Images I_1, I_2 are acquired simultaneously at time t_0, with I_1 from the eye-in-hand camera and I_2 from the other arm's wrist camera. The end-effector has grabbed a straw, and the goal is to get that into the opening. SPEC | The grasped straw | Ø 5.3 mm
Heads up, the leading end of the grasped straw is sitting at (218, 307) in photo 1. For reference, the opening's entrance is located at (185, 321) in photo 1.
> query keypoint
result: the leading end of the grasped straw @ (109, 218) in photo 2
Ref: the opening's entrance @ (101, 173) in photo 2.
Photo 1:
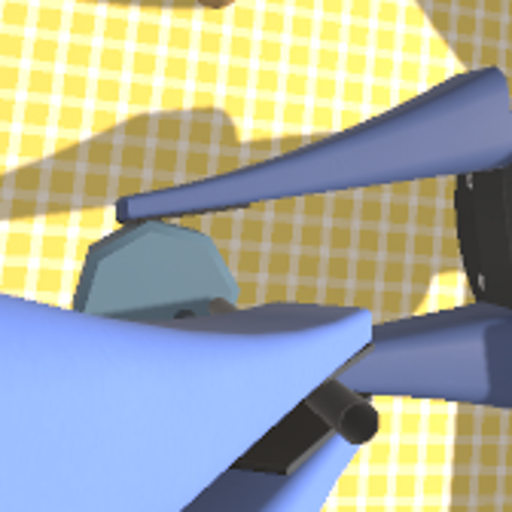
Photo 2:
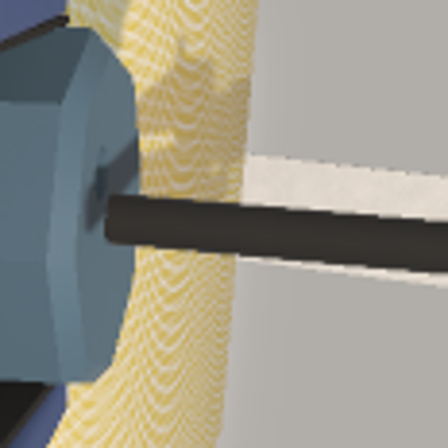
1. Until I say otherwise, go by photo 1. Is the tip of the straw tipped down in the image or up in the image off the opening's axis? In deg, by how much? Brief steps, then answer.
Tip at (218, 307)
50 mm back along its center line: (249, 332)
If it were straight, that would be at (252, 340)
The difference has a component of 7.7 px up in the image
At about 4.87 px/mm, that's 7.7 / 4.87 = 1.6 mm
Its back end leans asin(1.6 / 50) = 2° that way, so its tip points down in the image
So: Down, 2°
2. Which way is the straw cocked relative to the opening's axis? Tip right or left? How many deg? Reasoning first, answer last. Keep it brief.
Tip at (218, 307)
50 mm back along its center line: (249, 332)
If it were straight, that would be at (252, 340)
The difference has a component of 3.5 px left
At about 4.8 px/mm, that's 3.5 / 4.8 = 0.7 mm
Its back end leans asin(0.7 / 50) = 1° that way, so its tip points right
So: Right, 1°
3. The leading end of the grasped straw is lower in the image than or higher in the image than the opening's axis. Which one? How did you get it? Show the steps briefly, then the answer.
Tip at (218, 307), opening at (185, 321)
Gap along the axis ≈ 2.9 mm
Pushed straight in, it lands at (217, 305)
Its miss has a component of 13.8 px up in the image
Scale that way ≈ 3.92 px/mm
Offset = 13.8 / 3.92 = 3.5 mm
So: Higher
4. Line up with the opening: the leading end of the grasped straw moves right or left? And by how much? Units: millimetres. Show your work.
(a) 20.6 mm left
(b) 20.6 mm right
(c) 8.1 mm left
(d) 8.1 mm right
Tip at (218, 307), opening at (185, 321)
Gap along the axis ≈ 2.9 mm
Pushed straight in, it lands at (217, 305)
Its miss has a component of 31.9 px right
Scale that way ≈ 3.94 px/mm
Offset = 31.9 / 3.94 = 8.1 mm
So: c
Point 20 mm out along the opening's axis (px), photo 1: (194, 333)
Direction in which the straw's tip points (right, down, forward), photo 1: [-0.33, 0.08, 0.94]
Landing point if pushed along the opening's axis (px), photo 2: (83, 216)
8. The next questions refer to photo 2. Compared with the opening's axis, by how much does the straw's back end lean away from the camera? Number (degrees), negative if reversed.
1
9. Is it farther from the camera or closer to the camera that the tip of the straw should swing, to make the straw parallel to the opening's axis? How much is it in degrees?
Farther, 1°
